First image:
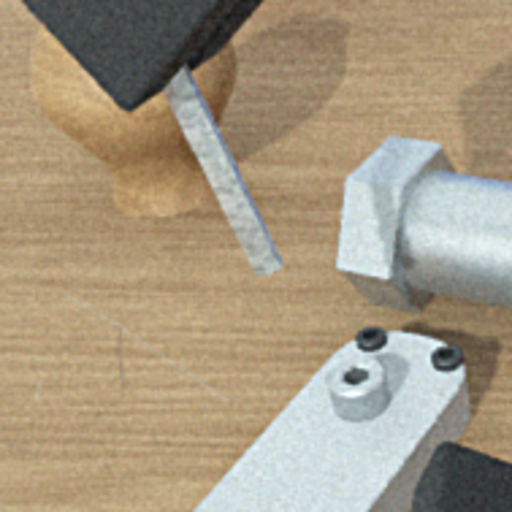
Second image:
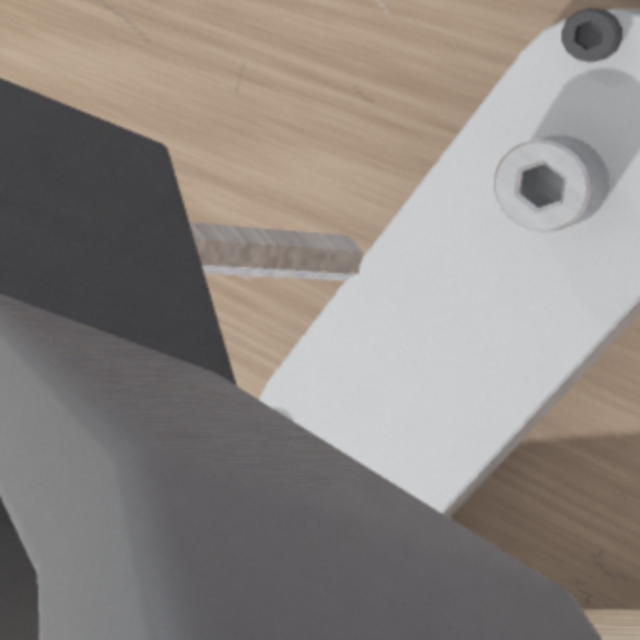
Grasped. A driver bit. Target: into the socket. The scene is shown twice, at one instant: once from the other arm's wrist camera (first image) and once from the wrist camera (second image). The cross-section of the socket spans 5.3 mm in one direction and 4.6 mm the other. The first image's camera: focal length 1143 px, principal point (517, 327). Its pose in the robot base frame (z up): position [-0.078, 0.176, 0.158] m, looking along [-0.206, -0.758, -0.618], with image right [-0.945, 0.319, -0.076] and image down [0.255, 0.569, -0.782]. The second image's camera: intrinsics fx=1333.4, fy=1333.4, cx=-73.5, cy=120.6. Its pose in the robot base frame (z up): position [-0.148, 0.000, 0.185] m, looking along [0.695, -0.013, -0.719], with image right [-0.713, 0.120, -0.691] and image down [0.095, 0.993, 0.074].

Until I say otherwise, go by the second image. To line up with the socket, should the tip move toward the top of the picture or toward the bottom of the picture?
up
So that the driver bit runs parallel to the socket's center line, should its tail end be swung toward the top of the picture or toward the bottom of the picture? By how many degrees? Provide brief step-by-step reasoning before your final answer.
Tip at (346, 258)
20 mm back along its center line: (213, 249)
If it were straight, that would be at (248, 289)
The difference has a component of 49.3 px toward the top of the picture
At about 10.57 px/mm, that's 49.3 / 10.57 = 4.7 mm
Its tail end leans asin(4.7 / 20) = 14° that way, so its tip points toward the bottom of the picture
=> 14 degrees down
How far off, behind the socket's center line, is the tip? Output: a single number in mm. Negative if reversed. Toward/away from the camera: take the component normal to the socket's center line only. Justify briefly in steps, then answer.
The second image: tip at (346, 258), socket at (539, 186)
The first image: tip at (270, 269), socket at (355, 374)
Let g be the gap along the axis, d the offset away from the second image's camera, and s the offset downward in the second image
s ≈ 1.2 mm
In the second image it looks 20.2 mm out along the axis: 0.35 g + 0.94 d - 0.01 s = 20.2
In the first image it looks 19.5 mm out along the axis: 0.77 g - 0.2 d - 0.6 s = 19.5
Solving: g = 29.0 mm, d = 10.7 mm
=> +10.7
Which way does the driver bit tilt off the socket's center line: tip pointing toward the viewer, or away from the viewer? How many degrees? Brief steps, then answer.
Tip at (346, 258)
20 mm back along its center line: (213, 249)
If it were straight, that would be at (248, 289)
The difference has a component of 23.8 px away from the viewer
At about 8.9 px/mm, that's 23.8 / 8.9 = 2.7 mm
Its tail end leans asin(2.7 / 20) = 8° that way, so its tip points toward the viewer
=> 8 degrees toward
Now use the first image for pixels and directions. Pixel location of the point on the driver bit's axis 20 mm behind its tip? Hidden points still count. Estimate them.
(216, 160)
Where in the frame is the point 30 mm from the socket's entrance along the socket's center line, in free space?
(326, 237)
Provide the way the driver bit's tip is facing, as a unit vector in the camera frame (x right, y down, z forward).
[0.31, 0.82, 0.49]
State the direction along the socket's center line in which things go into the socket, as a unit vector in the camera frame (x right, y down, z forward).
[0.08, 0.78, 0.62]
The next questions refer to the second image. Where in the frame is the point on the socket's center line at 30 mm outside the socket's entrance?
(431, 219)
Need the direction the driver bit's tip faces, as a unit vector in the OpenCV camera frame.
[0.82, 0.10, 0.56]
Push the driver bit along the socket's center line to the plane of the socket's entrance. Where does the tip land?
(457, 222)
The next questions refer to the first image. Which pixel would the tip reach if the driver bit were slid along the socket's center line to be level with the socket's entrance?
(304, 402)
